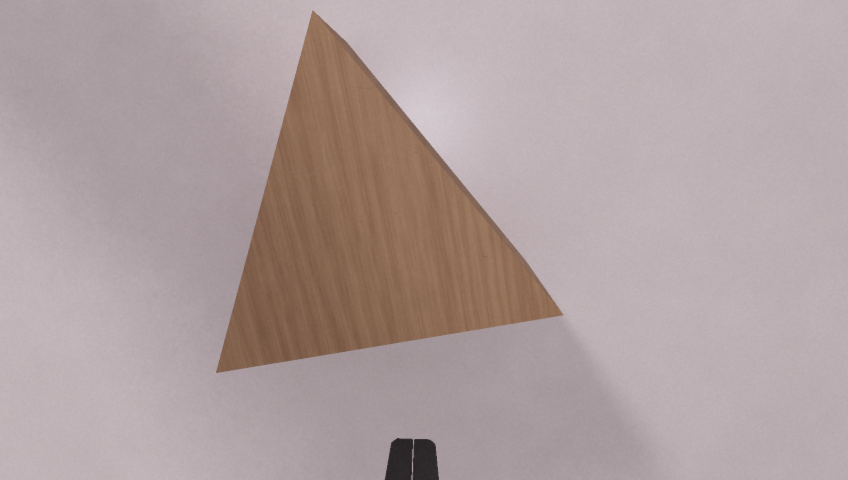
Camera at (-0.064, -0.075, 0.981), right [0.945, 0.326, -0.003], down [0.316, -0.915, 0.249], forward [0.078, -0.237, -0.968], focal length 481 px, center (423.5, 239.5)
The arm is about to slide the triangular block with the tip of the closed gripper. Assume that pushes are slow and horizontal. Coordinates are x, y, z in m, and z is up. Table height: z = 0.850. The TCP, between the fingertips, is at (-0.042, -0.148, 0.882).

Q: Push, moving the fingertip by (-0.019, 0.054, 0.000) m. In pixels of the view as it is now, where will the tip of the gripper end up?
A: (409, 210)

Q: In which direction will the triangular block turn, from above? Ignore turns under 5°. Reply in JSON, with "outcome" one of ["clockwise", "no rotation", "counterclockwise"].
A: {"outcome": "counterclockwise"}

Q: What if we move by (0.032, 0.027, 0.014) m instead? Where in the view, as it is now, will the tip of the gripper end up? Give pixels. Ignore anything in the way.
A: (603, 427)

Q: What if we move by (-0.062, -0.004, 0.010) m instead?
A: (125, 409)
